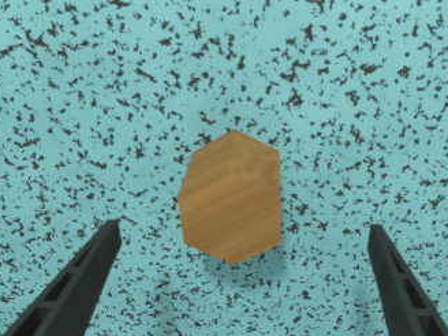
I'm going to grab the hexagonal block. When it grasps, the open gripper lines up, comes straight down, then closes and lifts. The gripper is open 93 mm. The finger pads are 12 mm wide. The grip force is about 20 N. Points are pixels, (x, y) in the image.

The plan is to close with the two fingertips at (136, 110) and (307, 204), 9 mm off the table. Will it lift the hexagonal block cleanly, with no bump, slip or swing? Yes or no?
Yes
